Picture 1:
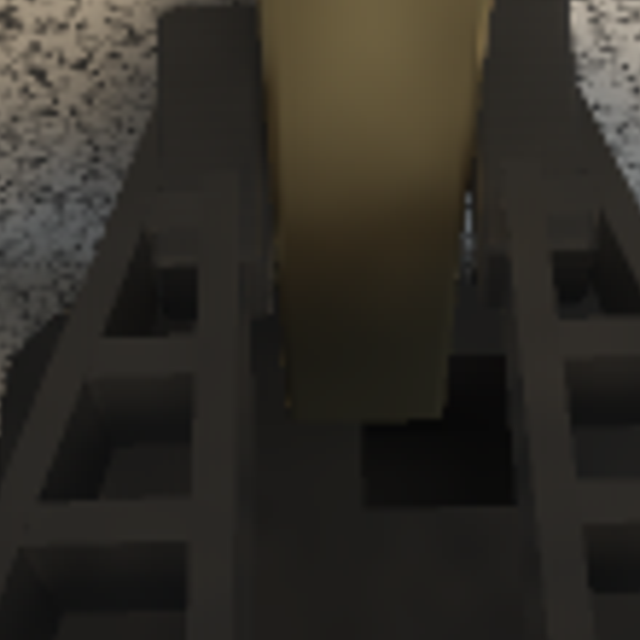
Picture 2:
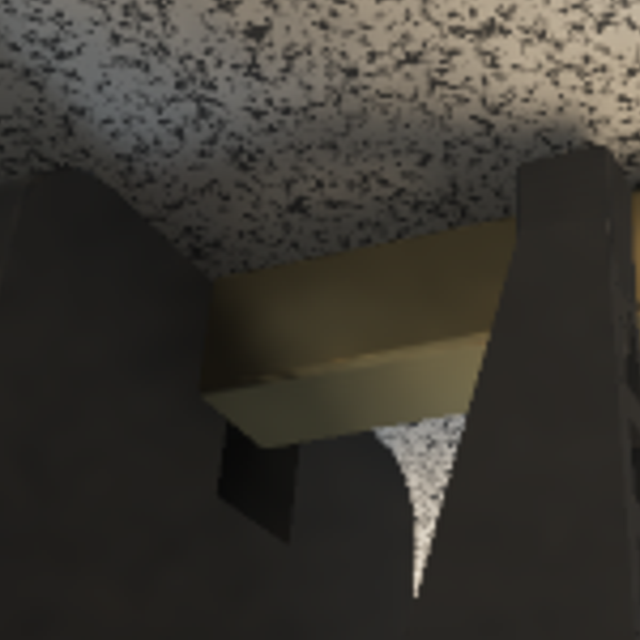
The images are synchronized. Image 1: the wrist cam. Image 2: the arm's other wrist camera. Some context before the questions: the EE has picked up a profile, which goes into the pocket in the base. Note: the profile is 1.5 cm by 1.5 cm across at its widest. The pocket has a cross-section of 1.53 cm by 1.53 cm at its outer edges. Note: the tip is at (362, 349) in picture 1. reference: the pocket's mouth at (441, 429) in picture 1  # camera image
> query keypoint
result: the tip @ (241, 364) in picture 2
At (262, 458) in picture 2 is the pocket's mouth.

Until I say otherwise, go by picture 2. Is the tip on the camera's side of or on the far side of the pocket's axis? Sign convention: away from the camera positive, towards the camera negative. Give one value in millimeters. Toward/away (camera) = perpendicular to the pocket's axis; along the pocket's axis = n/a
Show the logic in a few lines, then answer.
Picture 2: tip at (241, 364), pocket at (262, 458)
Picture 1: tip at (362, 349), pocket at (441, 429)
Let g be the gap along the axis, d the offset away from picture 2's camera, and s the offset downward in picture 2
s ≈ -10.9 mm
In picture 2 it looks -0.7 mm out along the axis: 0.87 g + 0.5 d + 0.02 s = -0.7
In picture 1 it looks -7.9 mm across the axis (right is positive): 0.81 d + 0.59 s = -7.9
Solving: g = 0.5 mm, d = -1.8 mm
Answer: -1.8
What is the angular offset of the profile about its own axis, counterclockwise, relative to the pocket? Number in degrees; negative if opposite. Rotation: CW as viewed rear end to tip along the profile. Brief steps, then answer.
Across its tip, its midline runs from (234, 424) to (247, 307)
Matched to the pocket, that would run from (233, 423) to (248, 307)
So it's rolled about 1° counterclockwise
Answer: 1
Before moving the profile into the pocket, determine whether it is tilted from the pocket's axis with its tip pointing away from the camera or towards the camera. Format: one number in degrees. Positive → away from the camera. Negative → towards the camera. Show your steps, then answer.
Tip at (241, 364)
20 mm back along its center line: (407, 332)
If it were straight, that would be at (404, 332)
The difference has a component of 2.8 px away from the camera
At about 3.61 px/mm, that's 2.8 / 3.61 = 0.8 mm
Its rear end leans asin(0.8 / 20) = 2° that way, so its tip points towards the camera
Answer: -2
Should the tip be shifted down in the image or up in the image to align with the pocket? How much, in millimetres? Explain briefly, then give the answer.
Tip at (241, 364), pocket at (262, 458)
Gap along the axis ≈ 0.5 mm
Pushed straight in, it lands at (237, 364)
Its miss has a component of 96.8 px up in the image
Scale that way ≈ 8.88 px/mm
Offset = 96.8 / 8.88 = 10.9 mm
Answer: Down, 10.9 mm
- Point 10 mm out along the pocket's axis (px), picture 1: (442, 388)
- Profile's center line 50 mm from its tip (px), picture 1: (368, 56)
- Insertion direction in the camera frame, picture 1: [0.03, 0.53, 0.85]
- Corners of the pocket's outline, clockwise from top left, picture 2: (234, 368), (301, 426), (288, 546), (216, 495)
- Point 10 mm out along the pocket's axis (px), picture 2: (341, 444)
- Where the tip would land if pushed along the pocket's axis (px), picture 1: (362, 352)
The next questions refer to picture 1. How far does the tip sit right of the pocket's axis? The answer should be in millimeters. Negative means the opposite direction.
-7.5
